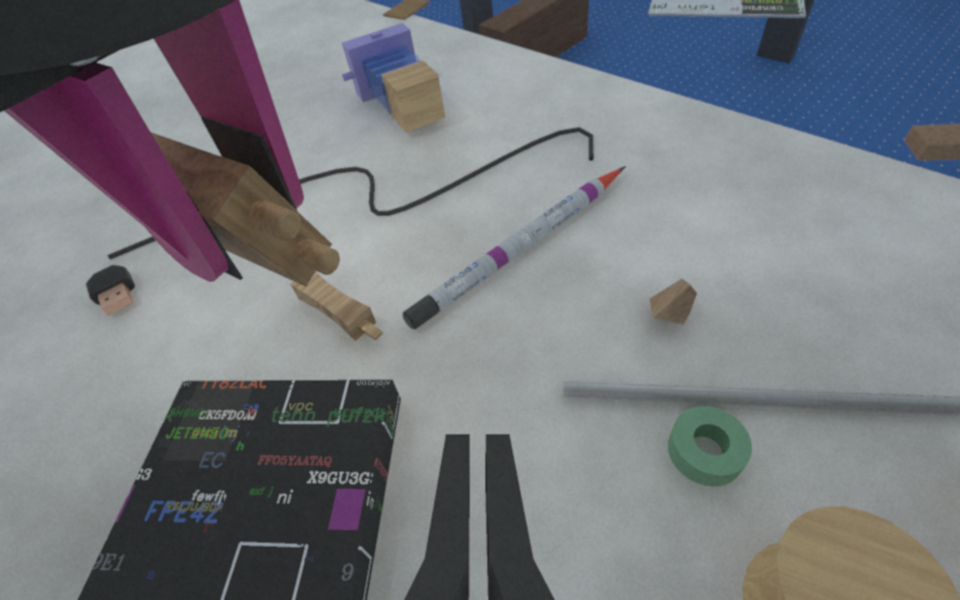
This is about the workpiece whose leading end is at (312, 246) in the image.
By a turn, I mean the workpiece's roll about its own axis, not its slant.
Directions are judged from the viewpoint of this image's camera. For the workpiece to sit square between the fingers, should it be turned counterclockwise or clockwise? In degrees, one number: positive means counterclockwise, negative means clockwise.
-19
